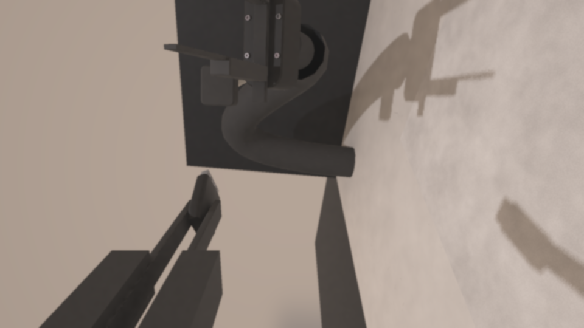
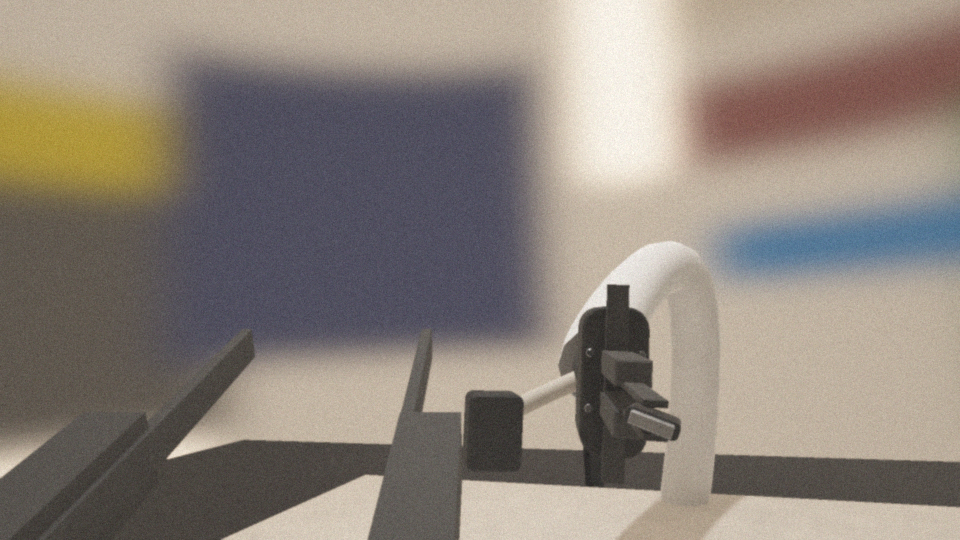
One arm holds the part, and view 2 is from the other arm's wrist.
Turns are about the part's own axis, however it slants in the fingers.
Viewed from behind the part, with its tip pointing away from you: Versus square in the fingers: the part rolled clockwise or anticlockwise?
anticlockwise
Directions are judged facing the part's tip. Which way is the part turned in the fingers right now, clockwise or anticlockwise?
clockwise
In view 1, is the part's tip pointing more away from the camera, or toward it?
away
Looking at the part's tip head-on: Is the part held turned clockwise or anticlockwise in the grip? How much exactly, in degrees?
clockwise, 16°
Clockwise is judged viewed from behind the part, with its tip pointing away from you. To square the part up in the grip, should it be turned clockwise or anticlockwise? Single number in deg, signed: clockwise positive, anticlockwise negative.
16
